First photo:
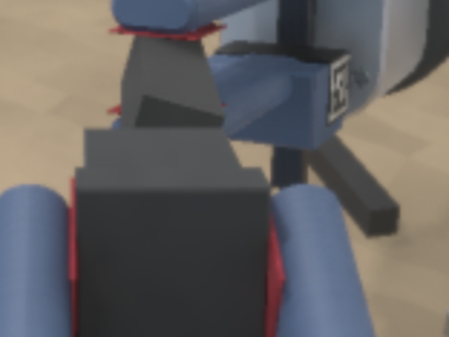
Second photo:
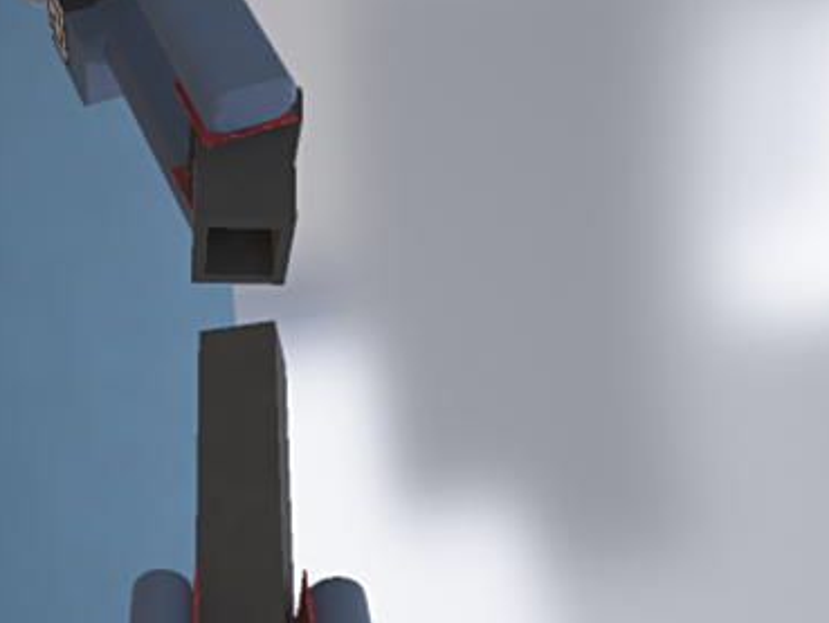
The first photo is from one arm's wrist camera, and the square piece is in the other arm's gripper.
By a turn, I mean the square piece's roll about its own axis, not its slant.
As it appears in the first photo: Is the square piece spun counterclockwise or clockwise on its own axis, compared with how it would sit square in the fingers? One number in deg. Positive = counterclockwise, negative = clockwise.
-15

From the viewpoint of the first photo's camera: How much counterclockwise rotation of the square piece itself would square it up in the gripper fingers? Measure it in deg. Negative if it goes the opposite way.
+15

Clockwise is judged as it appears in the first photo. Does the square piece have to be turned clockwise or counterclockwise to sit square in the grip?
counterclockwise

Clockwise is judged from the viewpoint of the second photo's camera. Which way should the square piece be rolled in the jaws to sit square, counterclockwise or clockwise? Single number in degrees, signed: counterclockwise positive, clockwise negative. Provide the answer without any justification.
-15
